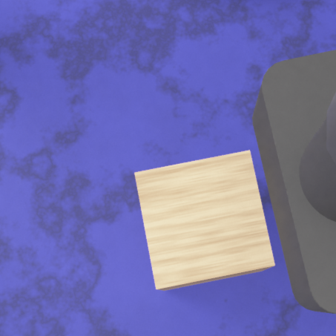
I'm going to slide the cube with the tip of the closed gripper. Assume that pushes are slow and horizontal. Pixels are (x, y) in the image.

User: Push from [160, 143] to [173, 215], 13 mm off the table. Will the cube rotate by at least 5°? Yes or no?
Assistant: Yes
